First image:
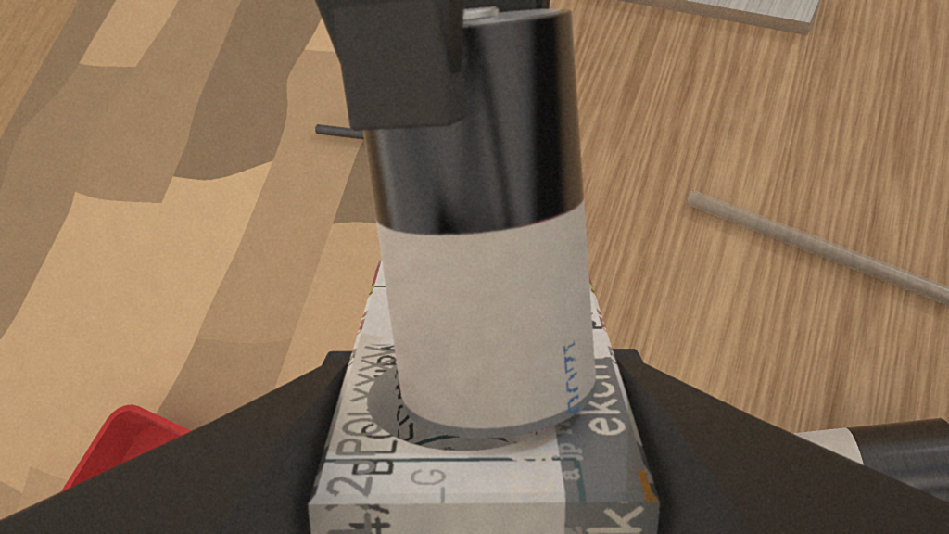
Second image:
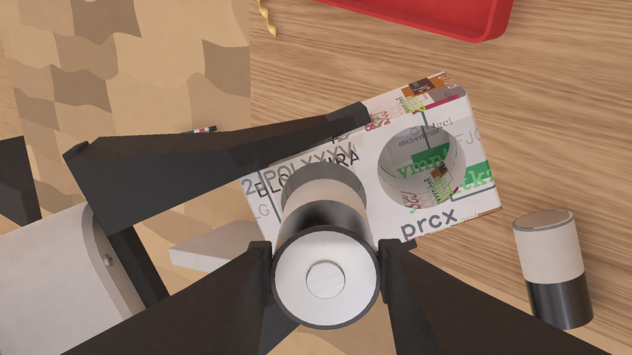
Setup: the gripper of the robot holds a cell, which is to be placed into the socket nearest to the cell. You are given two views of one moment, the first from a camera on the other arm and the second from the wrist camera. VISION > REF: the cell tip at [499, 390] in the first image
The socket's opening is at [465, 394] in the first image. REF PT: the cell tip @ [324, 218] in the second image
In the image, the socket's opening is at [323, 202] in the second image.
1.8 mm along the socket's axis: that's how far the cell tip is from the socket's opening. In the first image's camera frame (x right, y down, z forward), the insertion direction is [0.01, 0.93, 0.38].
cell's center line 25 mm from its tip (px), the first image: [484, 251]
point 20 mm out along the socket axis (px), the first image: [463, 288]
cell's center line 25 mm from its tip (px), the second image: [324, 238]
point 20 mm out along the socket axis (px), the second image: [322, 222]
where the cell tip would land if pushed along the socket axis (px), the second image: [324, 216]
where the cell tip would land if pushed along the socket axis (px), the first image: [499, 399]
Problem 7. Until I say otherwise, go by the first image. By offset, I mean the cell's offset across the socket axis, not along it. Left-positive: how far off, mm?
-5.8 mm
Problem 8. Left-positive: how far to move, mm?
5.8 mm
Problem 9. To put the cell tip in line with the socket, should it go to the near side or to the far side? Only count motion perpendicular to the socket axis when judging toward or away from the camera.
far side
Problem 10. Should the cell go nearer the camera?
No
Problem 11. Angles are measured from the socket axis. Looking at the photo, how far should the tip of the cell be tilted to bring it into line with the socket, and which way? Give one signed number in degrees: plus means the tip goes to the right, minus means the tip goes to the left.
-5°
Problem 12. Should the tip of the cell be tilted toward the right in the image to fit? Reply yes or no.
no
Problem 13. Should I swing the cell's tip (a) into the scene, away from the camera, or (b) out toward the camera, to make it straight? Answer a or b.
a
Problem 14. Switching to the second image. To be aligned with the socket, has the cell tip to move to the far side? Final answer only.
no
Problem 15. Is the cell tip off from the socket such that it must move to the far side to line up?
no
